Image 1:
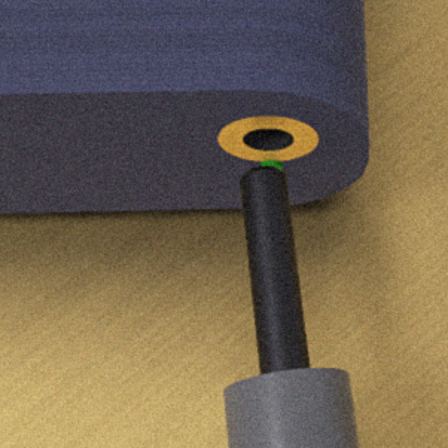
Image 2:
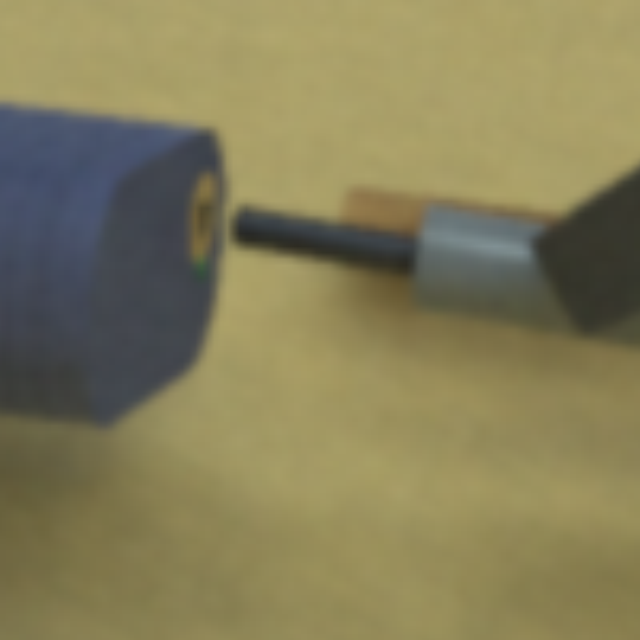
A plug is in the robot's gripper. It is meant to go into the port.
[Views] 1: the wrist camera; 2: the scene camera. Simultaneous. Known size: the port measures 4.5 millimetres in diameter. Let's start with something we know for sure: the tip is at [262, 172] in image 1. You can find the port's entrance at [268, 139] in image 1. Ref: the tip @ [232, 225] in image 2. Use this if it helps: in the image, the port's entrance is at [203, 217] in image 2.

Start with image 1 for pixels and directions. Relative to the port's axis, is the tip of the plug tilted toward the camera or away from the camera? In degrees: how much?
4° toward
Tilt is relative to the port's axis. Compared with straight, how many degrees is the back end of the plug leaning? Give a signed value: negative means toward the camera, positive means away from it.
+4°
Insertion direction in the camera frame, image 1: [-0.03, -0.87, 0.49]
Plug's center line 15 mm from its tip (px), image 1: [282, 345]
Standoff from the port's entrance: 3.0 mm
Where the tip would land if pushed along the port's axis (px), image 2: [201, 221]
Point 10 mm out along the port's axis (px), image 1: [267, 247]
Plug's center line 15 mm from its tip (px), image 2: [389, 252]
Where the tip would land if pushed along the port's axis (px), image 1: [262, 140]
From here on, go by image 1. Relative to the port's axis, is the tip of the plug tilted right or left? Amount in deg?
7° left
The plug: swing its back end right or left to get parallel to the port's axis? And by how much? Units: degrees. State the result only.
7° left
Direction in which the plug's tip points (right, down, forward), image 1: [-0.15, -0.90, 0.42]
